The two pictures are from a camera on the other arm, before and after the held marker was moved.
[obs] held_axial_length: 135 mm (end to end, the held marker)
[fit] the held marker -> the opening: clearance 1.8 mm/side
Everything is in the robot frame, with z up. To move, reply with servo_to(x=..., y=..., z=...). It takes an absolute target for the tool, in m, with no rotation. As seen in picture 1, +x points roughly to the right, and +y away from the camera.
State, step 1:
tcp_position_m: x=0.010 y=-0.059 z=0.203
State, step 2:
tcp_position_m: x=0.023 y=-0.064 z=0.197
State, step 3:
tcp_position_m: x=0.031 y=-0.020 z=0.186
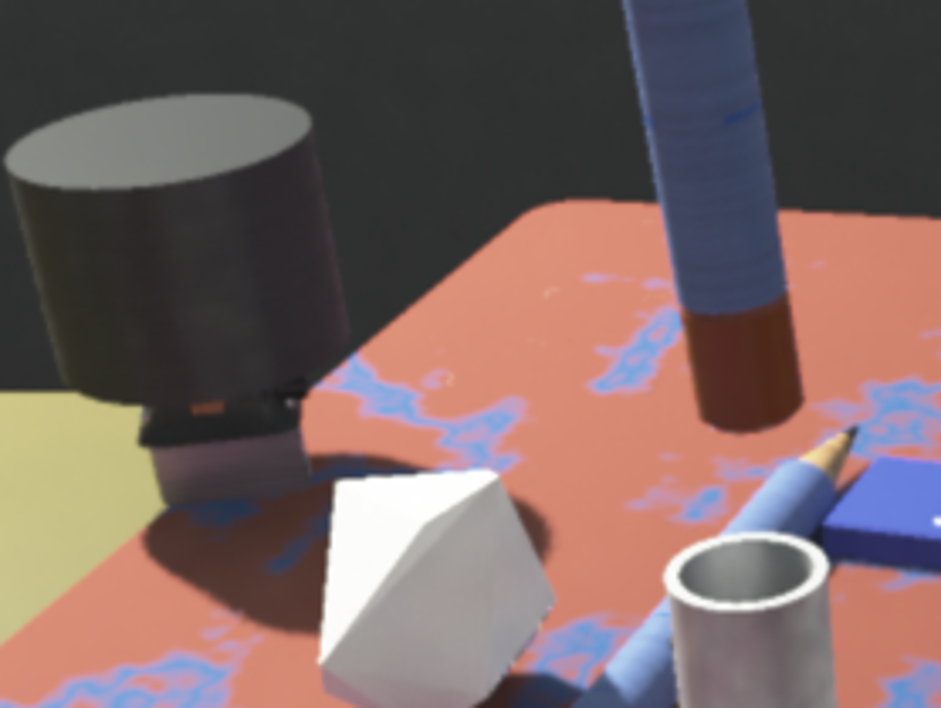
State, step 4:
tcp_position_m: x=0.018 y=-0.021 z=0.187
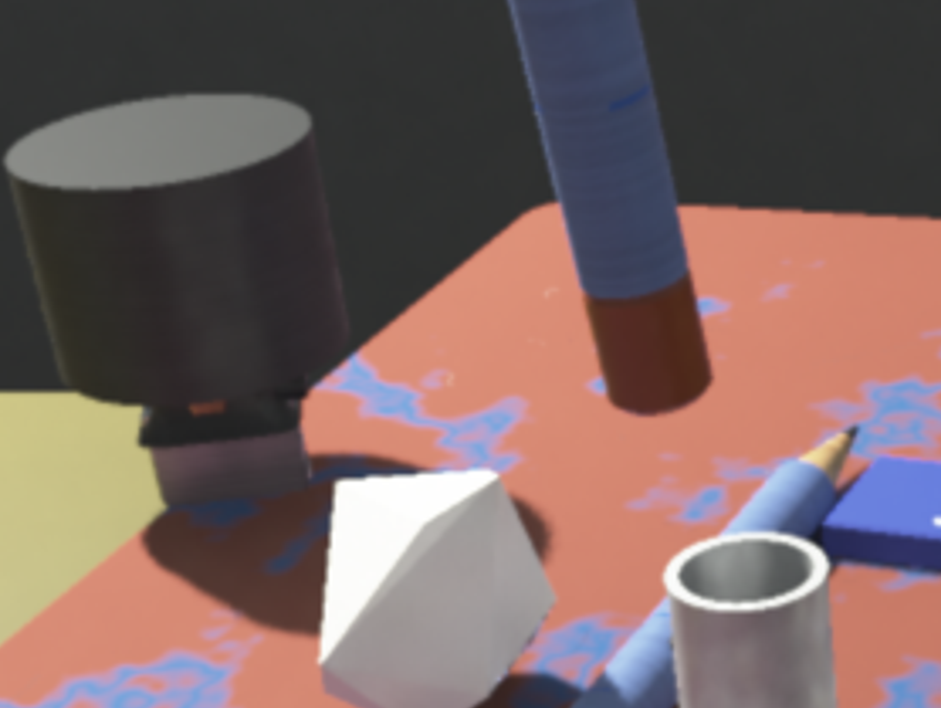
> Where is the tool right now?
x=0.018 y=-0.021 z=0.187
